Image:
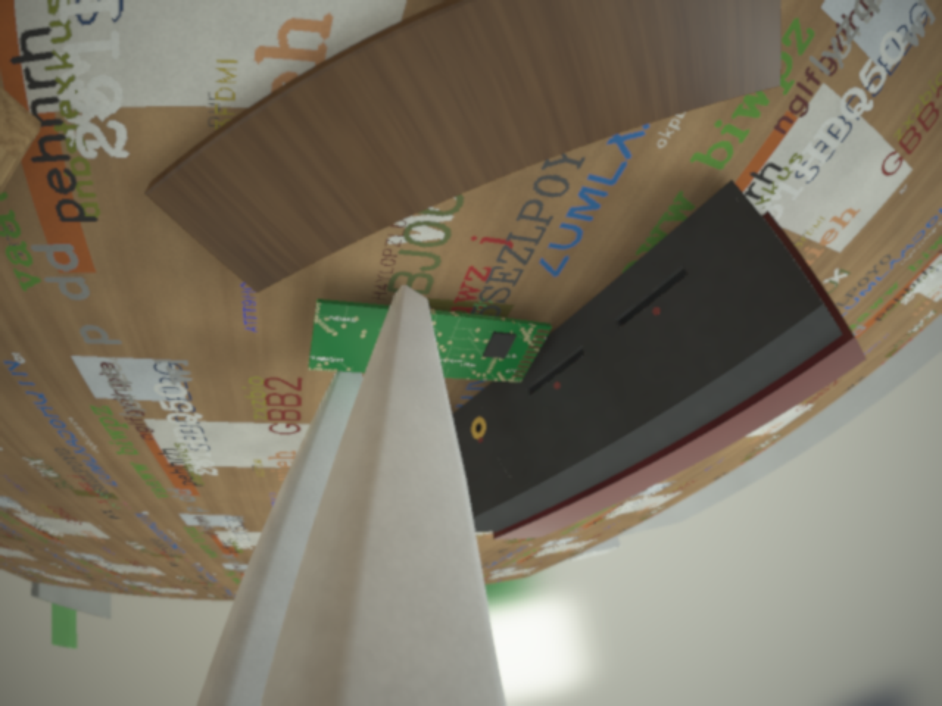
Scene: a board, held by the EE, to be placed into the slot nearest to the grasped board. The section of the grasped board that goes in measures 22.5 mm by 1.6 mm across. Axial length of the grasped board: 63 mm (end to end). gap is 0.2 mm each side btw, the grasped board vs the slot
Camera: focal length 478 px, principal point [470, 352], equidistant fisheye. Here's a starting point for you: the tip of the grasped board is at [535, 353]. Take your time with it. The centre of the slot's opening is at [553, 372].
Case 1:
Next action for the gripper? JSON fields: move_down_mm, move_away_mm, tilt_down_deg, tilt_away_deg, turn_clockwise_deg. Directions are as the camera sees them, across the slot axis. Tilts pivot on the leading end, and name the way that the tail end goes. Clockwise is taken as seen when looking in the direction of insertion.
{"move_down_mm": 3.8, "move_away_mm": -4.6, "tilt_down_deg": -10, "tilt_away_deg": -12, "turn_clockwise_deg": 10}
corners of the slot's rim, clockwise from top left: [526, 389], [580, 348], [582, 354], [528, 394]
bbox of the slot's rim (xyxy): [526, 348, 582, 394]
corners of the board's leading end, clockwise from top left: [550, 323], [552, 326], [521, 381], [519, 378]
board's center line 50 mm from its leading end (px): [361, 340]
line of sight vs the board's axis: 59.6°
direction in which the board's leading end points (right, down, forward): [0.92, 0.07, 0.39]
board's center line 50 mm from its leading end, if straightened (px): [379, 308]
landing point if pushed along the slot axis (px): [546, 357]
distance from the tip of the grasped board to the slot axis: 5.9 mm
